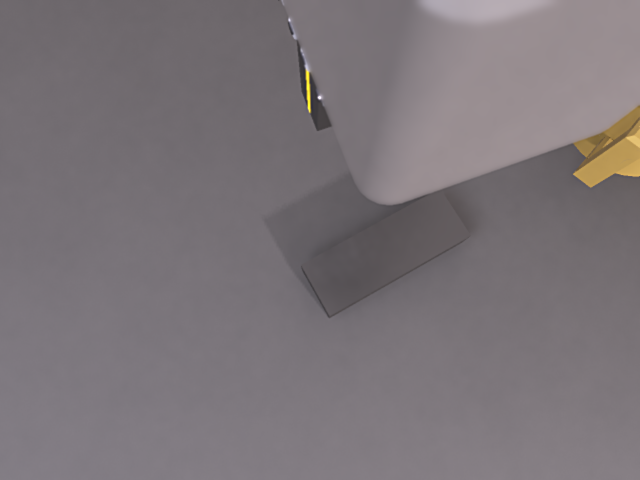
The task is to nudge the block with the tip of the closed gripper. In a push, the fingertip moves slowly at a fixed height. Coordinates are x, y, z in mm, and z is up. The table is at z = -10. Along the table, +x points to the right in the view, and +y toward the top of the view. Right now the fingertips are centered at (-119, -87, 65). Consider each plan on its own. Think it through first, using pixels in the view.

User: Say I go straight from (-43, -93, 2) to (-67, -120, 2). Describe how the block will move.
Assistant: Center of mass: (384, 253)
Path: (459, 168) to (419, 214)
The line of the push goes through the center of mass.
That leaves almost no lever to turn it.
Answer: It slides along with almost no turn.

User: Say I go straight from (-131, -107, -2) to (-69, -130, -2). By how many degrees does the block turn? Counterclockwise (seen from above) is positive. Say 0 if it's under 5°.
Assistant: Center of mass: (384, 253)
Path: (305, 194) to (415, 232)
Looking along the push, its line passes 18 mm left of the center of mass.
Pushing on the left turns it clockwise.
Answer: -22
